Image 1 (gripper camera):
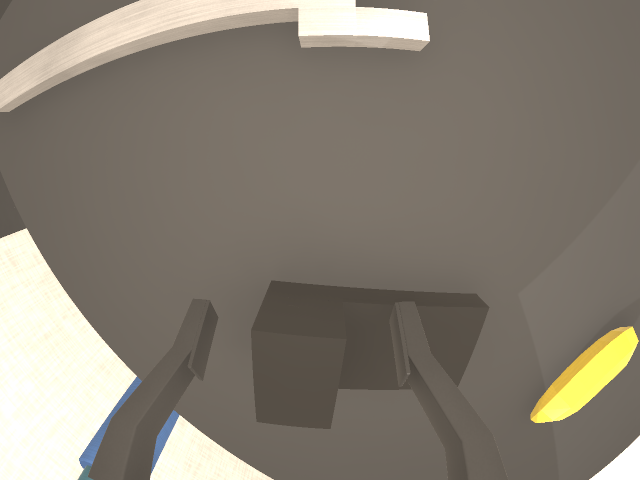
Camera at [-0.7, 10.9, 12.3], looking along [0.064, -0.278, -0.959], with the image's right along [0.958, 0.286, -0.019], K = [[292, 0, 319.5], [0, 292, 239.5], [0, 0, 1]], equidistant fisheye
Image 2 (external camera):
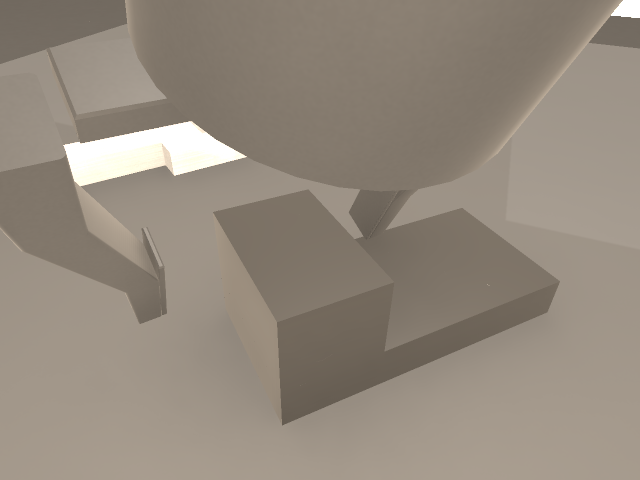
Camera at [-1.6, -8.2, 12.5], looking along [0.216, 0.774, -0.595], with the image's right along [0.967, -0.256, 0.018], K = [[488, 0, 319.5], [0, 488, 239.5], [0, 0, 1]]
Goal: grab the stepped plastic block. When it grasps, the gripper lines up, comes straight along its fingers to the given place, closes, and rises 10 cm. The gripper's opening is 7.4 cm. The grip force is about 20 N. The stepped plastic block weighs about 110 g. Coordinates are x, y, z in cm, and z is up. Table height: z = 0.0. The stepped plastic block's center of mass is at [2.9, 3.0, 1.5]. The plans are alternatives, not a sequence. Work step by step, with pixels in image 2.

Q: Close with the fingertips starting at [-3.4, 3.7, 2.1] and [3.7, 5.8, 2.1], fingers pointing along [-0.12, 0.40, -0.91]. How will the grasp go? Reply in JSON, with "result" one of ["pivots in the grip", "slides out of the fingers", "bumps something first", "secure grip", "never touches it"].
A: Open fingertips: [159, 295] and [356, 226]
Their height above the table: 2.1 cm
Way in: clear.
The fingers overlap it by 2.6 cm from their tips.
Width at the pads: 3.4 cm
Once gripped, the pads press on it head-on.
Weight: about 110 g
Center of mass: [359, 290]
The pads can hold that.
Answer: {"result": "secure grip"}

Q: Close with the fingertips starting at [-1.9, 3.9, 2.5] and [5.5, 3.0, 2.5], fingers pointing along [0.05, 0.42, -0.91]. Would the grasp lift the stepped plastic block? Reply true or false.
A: Open fingertips: [208, 272] and [435, 256]
Their height above the table: 2.5 cm
Way in: clear.
The fingers overlap it by 2.1 cm from their tips.
Width at the pads: 3.9 cm
Once gripped, the pads press on it head-on.
Weight: about 110 g
Center of mass: [359, 290]
The pads can hold that.
Answer: true
